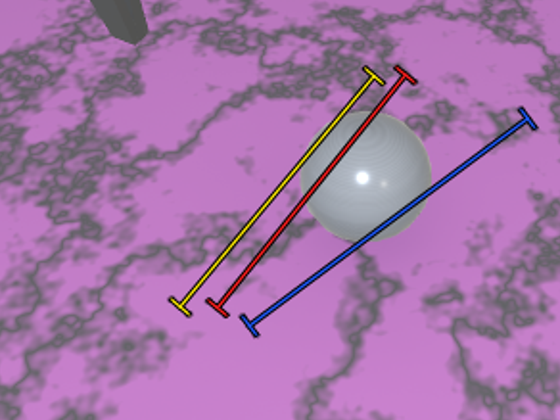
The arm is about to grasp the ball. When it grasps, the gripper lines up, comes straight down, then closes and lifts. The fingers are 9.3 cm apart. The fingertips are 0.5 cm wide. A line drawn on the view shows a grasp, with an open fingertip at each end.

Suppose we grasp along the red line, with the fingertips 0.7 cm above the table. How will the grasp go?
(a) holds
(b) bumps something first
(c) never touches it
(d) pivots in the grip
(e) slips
e
